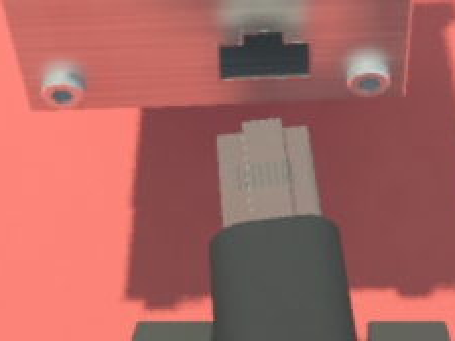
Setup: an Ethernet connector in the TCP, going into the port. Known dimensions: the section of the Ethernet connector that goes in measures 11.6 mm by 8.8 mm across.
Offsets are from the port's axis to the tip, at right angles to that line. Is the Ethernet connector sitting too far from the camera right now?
Yes

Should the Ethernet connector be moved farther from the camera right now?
No

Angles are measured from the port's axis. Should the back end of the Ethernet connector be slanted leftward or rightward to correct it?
It should be slanted leftward.
